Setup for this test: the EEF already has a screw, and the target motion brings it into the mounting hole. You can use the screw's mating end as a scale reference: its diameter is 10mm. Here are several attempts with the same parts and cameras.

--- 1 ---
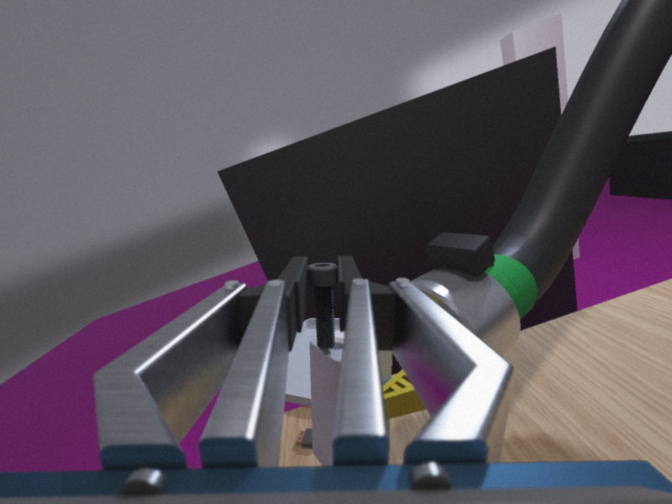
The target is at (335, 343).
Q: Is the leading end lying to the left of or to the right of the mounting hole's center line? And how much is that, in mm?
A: 4.9 mm left
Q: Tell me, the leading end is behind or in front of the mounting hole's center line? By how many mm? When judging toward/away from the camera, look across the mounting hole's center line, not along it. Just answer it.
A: 7.5 mm in front
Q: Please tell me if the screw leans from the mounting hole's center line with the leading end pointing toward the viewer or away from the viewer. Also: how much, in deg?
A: 1.4 degrees toward
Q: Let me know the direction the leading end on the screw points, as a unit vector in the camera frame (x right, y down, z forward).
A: [0.04, 0.99, 0.14]

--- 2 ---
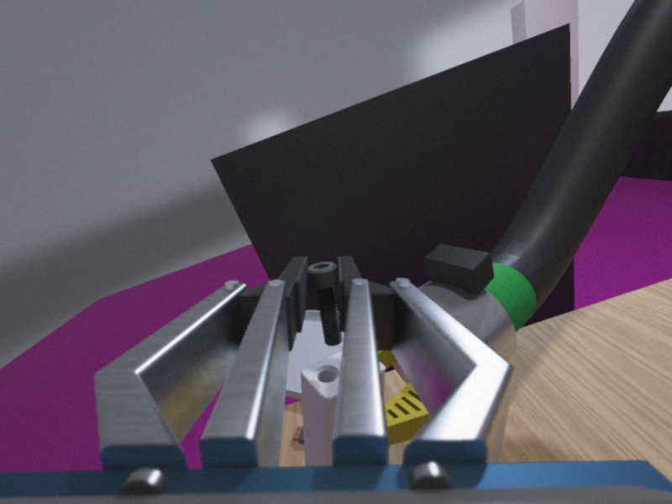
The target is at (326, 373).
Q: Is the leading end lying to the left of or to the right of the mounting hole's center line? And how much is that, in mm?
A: 4.1 mm right
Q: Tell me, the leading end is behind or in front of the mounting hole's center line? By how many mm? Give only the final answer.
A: 3.5 mm behind
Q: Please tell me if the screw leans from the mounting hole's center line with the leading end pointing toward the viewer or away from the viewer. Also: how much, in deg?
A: 0.3 degrees away
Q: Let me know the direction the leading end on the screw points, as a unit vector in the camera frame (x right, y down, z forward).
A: [0.14, 0.96, 0.25]

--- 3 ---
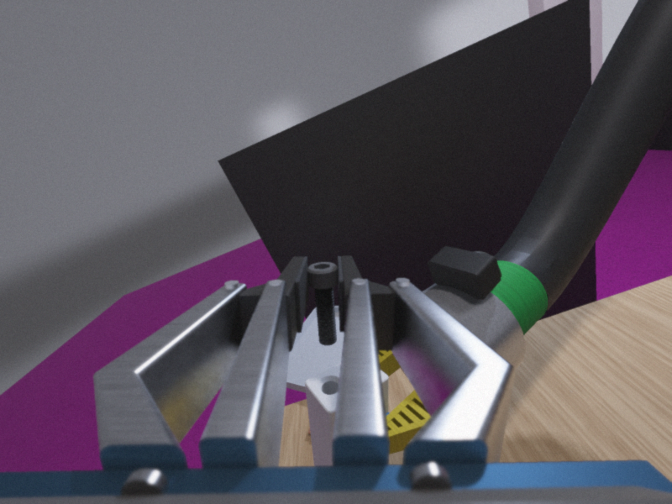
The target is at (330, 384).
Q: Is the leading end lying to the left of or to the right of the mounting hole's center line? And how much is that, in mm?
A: 0.8 mm right
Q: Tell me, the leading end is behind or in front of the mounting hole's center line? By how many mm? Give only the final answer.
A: 4.1 mm behind
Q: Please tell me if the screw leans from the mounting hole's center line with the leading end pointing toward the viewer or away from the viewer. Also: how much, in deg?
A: 0.0 degrees
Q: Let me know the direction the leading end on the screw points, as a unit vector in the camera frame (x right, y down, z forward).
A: [0.06, 0.96, 0.28]

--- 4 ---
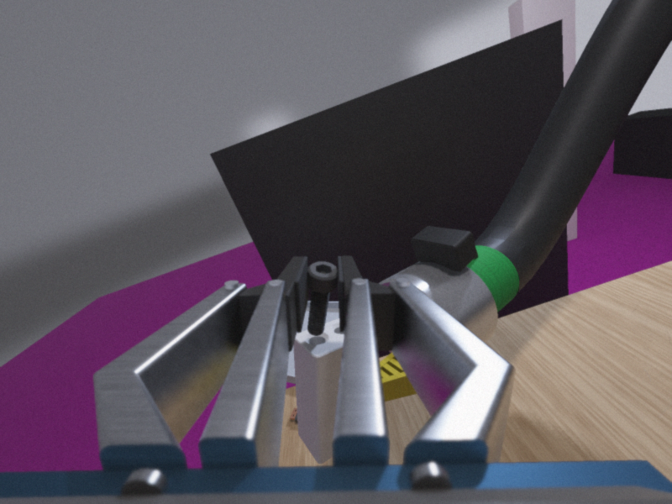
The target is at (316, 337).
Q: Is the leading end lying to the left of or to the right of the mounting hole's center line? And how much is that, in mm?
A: 0.5 mm left
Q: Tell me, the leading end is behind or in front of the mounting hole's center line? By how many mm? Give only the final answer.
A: 1.7 mm in front
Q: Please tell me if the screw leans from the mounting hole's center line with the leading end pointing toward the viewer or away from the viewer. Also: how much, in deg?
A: 17.8 degrees away
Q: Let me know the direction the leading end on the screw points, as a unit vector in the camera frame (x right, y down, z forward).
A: [-0.13, 0.85, 0.51]

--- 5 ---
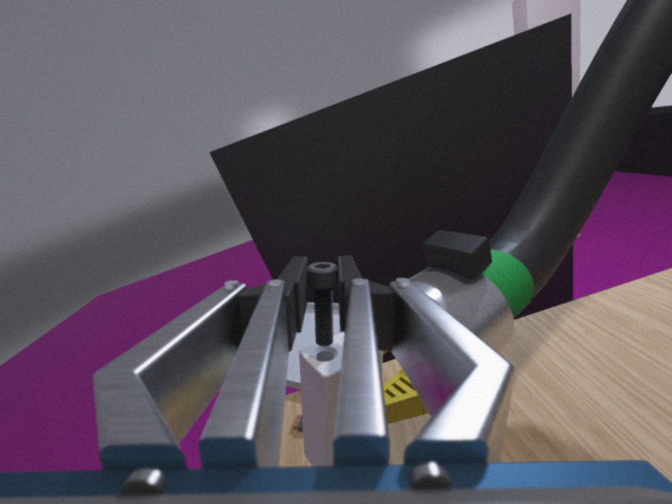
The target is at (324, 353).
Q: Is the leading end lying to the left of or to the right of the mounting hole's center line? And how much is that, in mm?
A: 0.0 mm
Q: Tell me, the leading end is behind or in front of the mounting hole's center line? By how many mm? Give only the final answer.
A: 0.0 mm
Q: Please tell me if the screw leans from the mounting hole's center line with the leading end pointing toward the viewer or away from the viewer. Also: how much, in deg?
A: 0.0 degrees
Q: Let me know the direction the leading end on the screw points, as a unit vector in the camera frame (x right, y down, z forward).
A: [0.01, 0.97, 0.25]

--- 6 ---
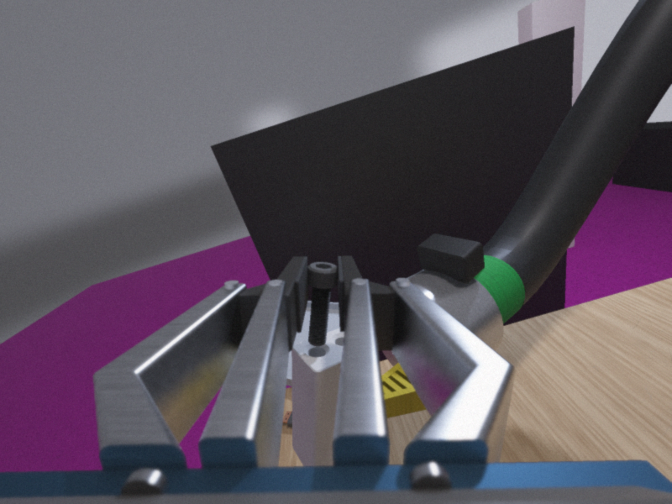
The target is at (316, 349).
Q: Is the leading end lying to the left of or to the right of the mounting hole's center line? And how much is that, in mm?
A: 0.0 mm
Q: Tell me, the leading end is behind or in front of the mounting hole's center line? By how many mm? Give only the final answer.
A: 3.0 mm in front
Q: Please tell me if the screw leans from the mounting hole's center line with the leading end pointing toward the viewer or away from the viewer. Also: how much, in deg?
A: 0.3 degrees away
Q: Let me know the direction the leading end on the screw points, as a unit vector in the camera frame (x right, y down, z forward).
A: [-0.09, 0.96, 0.25]

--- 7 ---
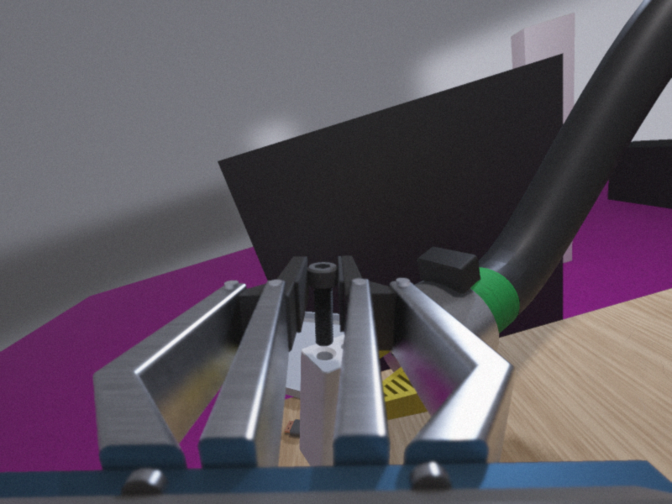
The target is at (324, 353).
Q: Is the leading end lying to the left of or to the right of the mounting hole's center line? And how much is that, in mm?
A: 0.4 mm left
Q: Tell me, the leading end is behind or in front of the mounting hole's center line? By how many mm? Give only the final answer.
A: 13.3 mm in front
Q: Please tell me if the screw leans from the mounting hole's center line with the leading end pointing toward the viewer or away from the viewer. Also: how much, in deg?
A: 2.5 degrees away
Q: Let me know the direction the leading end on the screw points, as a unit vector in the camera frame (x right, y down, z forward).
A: [0.01, 0.97, 0.25]
